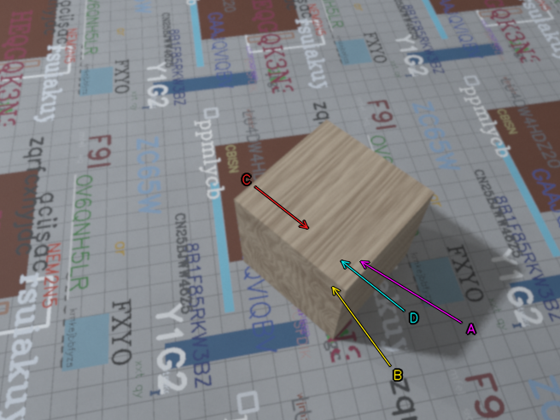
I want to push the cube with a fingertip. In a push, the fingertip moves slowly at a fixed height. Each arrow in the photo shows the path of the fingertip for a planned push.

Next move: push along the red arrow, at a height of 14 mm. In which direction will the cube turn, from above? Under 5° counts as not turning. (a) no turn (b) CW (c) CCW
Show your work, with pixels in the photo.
The push goes from (255, 186) to (307, 227).
In the photo, it goes mostly right.
The center of mass is at (329, 230). Projected to the push's height, it's at (327, 245).
The push's line passes through the center of mass.
Pushing right, through the center of mass, slides it with almost no turn.
Answer: a
